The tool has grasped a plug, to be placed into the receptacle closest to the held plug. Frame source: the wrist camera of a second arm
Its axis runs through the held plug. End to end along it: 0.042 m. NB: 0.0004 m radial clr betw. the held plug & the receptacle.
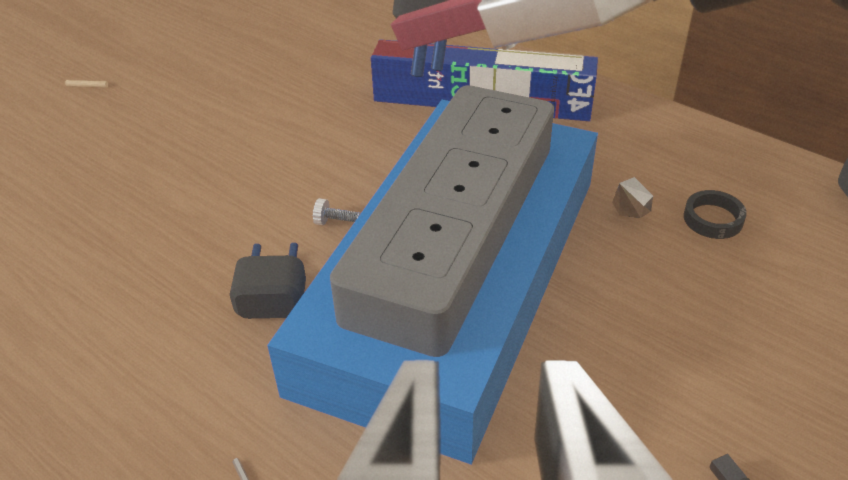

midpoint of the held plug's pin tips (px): (426, 73)
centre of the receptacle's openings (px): (427, 241)
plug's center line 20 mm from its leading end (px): (435, 16)
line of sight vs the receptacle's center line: 47°
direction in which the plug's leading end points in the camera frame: [-0.14, 0.92, 0.37]
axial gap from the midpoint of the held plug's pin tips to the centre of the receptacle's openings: 79.6 mm
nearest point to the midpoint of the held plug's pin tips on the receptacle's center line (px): (422, 78)
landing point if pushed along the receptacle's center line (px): (430, 235)
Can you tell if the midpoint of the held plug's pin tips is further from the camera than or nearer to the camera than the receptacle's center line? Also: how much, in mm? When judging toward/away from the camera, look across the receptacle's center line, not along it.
further, 3.8 mm
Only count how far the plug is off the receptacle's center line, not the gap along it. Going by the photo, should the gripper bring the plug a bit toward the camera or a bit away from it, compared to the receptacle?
A bit toward the camera, 3.8 mm.
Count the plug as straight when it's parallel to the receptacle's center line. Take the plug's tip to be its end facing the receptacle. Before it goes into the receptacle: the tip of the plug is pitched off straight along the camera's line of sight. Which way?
Toward the lens
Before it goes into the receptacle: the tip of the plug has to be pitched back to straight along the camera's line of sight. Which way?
Away from the lens
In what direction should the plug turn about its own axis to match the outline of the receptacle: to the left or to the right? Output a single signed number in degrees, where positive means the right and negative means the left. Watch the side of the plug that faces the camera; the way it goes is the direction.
1
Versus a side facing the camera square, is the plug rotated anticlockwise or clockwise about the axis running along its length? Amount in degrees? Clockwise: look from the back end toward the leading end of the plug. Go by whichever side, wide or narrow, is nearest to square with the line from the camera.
clockwise, 21°
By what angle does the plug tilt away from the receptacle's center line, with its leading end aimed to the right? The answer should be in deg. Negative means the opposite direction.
-10
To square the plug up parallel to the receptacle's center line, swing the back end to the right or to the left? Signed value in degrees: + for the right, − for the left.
-10
